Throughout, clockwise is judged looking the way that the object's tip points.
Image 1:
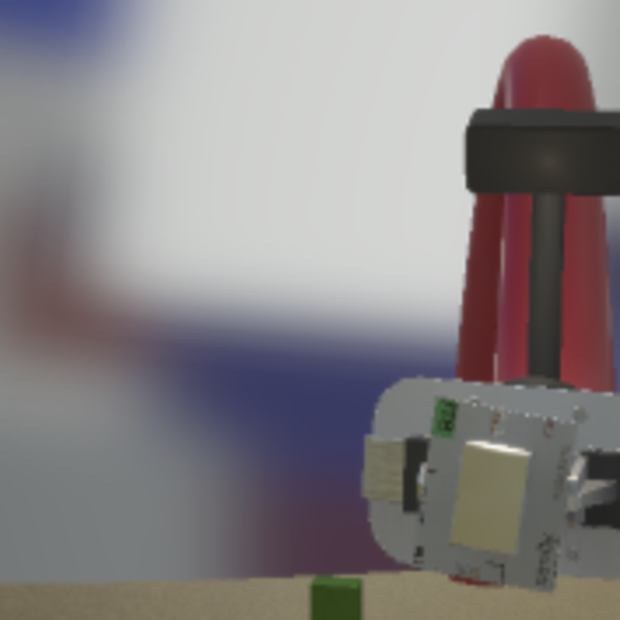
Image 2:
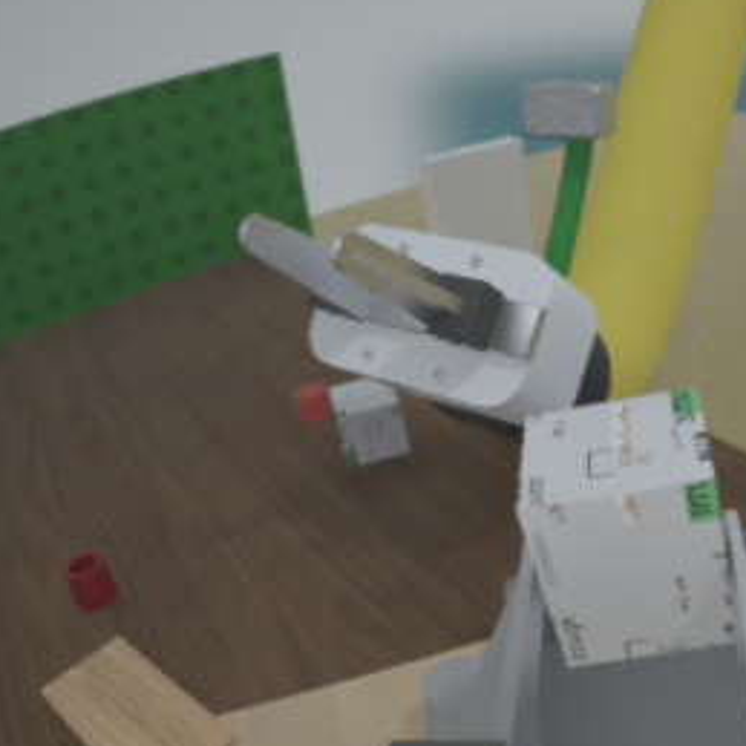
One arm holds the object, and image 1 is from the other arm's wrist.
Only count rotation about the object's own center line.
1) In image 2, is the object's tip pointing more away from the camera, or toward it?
away
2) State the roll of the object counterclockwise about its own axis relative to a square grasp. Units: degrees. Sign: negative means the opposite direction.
6
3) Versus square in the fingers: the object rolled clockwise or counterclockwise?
counterclockwise
